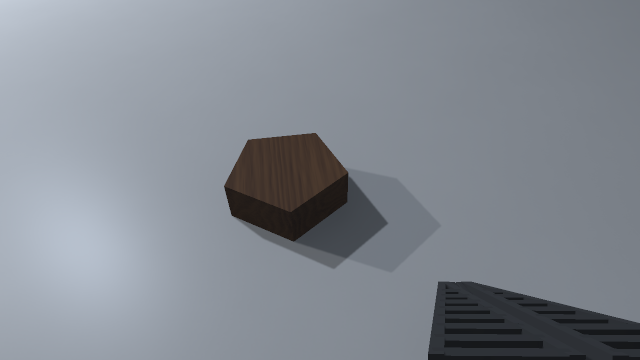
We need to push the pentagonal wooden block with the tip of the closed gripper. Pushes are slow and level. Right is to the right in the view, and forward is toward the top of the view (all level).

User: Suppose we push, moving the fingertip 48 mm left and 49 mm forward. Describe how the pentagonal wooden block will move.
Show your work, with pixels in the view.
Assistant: The push goes from (454, 298) to (308, 194).
In the view, it goes mostly left.
The center of mass is at (287, 181). Projected to the push's height, it's at (286, 177).
The push's line passes through the center of mass.
Pushing left, through the center of mass, slides it with almost no turn.
Answer: It slides along with almost no turn.

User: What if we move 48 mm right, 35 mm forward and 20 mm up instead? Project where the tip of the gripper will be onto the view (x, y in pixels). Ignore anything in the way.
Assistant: (579, 176)

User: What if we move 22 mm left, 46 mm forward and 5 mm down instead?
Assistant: (372, 204)
